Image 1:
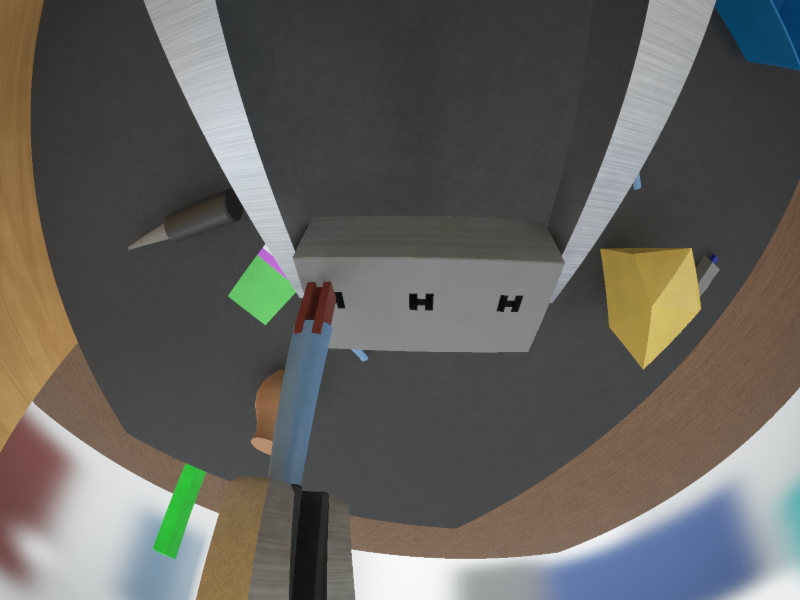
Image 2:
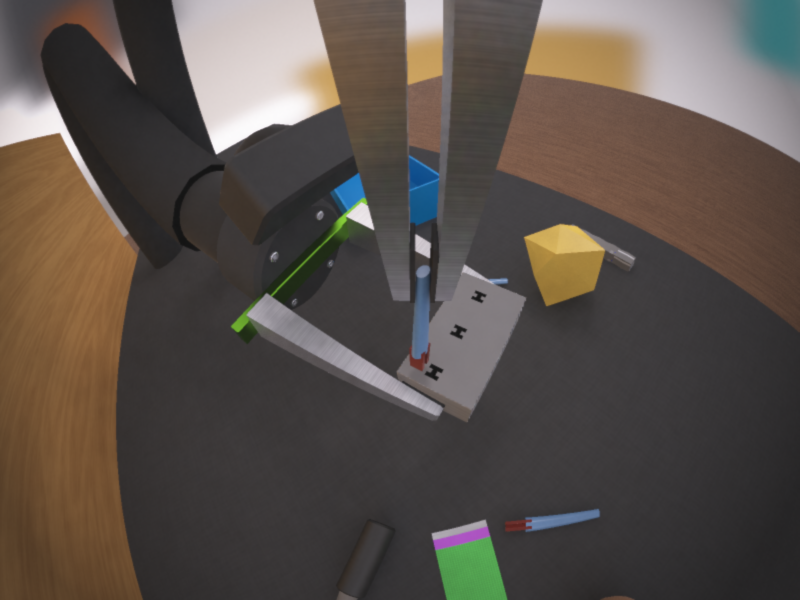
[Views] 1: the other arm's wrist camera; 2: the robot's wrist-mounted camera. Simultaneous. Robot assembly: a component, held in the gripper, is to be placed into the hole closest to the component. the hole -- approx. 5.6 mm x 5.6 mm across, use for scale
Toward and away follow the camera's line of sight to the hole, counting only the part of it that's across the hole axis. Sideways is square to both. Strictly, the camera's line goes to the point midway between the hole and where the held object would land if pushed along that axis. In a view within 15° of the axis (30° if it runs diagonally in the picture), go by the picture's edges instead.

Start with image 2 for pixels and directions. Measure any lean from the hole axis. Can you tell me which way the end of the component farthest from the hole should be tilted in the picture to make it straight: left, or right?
Left
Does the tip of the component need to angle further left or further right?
Further right
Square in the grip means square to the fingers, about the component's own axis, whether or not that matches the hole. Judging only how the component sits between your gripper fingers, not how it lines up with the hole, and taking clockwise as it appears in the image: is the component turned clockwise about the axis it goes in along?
Yes
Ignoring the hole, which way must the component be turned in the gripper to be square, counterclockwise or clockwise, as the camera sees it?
It must be turned counterclockwise in the gripper.
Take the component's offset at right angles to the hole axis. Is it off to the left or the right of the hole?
left
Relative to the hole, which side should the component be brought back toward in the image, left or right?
Right
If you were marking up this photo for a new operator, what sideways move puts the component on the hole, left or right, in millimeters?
Right, 5.6 mm
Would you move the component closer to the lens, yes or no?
Yes
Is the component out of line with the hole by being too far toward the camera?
No
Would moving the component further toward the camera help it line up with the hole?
Yes
